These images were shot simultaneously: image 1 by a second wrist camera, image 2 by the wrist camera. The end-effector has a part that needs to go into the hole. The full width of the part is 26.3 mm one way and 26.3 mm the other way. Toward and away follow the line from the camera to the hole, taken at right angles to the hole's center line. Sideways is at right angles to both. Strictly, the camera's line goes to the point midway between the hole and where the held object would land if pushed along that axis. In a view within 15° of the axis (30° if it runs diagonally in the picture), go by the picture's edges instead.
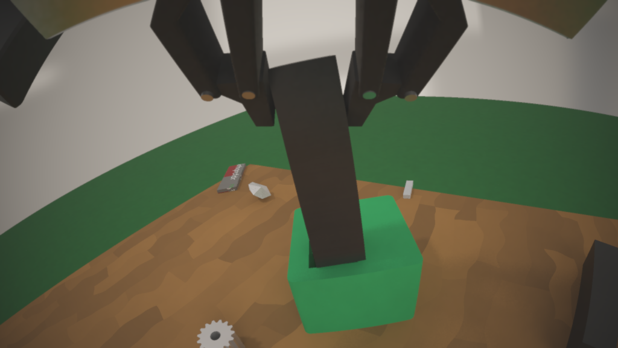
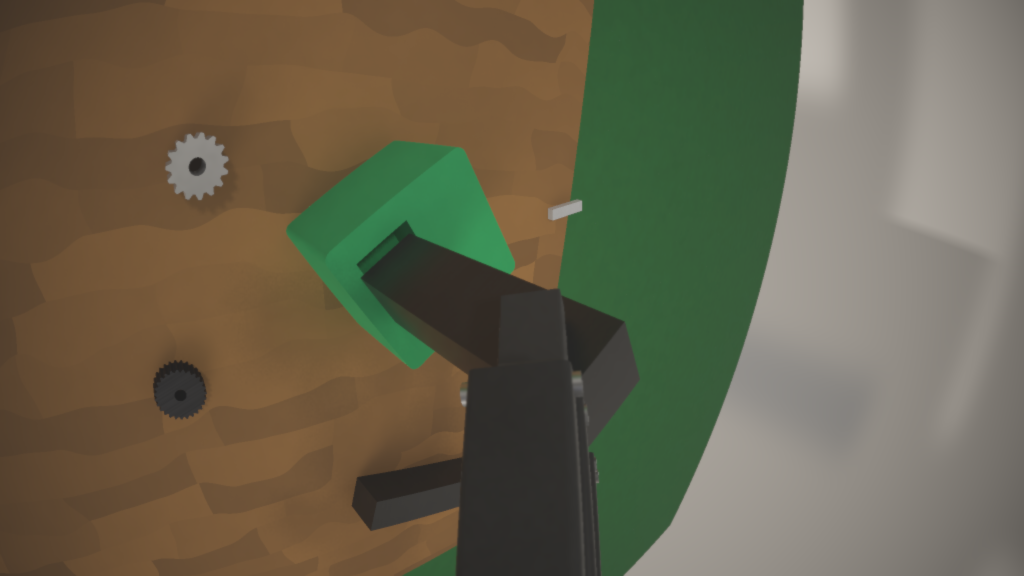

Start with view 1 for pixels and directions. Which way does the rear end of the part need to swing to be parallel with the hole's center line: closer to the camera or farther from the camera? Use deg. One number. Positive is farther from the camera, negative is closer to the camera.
+1
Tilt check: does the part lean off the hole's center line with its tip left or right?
right
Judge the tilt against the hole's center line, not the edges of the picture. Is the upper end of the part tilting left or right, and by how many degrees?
Left, 2 degrees
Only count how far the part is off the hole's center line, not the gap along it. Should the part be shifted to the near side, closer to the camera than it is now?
No
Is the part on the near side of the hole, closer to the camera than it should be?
Yes
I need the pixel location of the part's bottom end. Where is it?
[339, 248]
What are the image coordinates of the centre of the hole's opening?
[331, 249]
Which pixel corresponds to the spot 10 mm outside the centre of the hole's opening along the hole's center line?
[329, 236]
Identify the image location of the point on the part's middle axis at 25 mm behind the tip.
[332, 212]
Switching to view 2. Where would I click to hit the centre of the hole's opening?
[397, 265]
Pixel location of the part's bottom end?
[401, 278]
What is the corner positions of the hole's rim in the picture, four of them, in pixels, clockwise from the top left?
[356, 264], [406, 219], [434, 267], [390, 309]
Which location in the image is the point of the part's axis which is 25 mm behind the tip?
[435, 298]
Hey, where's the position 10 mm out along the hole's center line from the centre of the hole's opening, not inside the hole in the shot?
[410, 273]
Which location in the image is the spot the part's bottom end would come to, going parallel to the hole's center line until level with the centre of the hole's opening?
[398, 276]
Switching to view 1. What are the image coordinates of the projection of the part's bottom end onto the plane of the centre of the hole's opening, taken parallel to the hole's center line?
[339, 250]
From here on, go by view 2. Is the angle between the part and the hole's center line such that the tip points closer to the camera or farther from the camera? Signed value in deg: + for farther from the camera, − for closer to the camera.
+2
